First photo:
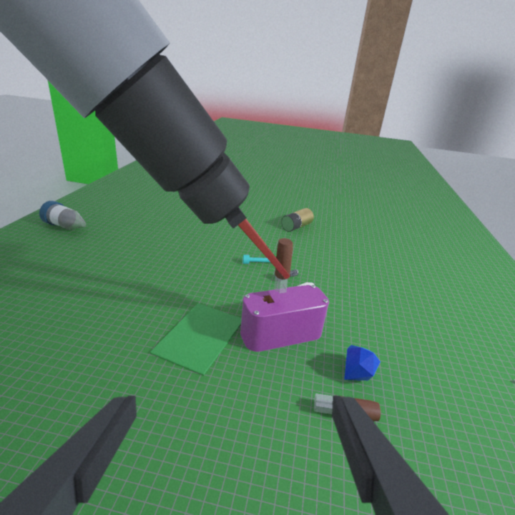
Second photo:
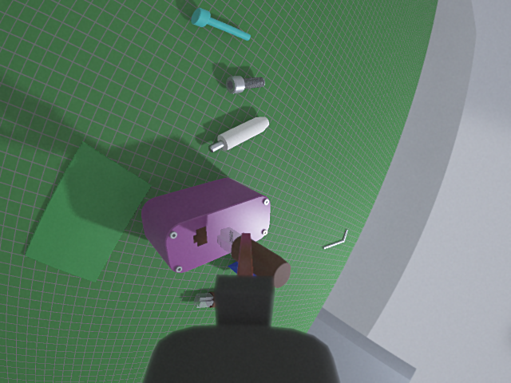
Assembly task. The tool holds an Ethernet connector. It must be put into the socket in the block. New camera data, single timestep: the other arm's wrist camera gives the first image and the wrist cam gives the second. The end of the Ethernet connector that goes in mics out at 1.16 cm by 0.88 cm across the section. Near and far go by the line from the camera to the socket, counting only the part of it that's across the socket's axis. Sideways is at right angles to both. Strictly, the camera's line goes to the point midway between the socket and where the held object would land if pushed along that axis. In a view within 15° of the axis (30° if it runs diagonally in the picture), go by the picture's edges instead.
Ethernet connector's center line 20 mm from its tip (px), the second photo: (245, 251)
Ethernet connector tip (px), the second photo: (224, 236)
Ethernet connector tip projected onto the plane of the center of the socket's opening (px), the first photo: (279, 297)
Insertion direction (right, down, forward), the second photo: [-0.63, -0.33, 0.70]
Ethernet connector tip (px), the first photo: (280, 289)
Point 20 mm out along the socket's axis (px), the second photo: (220, 252)
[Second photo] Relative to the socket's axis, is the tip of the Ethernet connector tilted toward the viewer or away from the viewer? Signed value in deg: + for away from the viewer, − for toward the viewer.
2.9
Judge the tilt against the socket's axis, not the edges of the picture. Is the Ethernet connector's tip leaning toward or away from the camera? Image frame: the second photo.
It's leaning away from the camera.
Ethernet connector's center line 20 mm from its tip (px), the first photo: (282, 270)
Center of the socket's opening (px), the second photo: (201, 236)
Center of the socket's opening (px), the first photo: (268, 299)
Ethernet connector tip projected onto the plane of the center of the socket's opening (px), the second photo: (216, 230)
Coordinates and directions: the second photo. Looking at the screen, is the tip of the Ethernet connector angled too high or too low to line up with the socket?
Too low
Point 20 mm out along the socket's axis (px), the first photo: (271, 281)
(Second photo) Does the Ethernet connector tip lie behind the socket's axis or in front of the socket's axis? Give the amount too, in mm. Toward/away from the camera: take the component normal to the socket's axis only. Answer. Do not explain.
6.5 mm behind
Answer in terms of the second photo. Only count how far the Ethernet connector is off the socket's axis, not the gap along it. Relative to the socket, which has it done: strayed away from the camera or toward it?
away
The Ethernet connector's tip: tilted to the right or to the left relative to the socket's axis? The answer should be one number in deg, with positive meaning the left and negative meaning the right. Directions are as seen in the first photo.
-1.8
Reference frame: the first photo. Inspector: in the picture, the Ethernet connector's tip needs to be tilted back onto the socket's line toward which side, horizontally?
Left
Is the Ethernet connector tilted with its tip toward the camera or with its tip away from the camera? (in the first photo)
It's tilted 3.0° with its tip toward the camera.
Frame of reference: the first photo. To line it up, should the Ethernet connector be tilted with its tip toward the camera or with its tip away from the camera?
Tilt it 3.0° with its tip away from the camera.
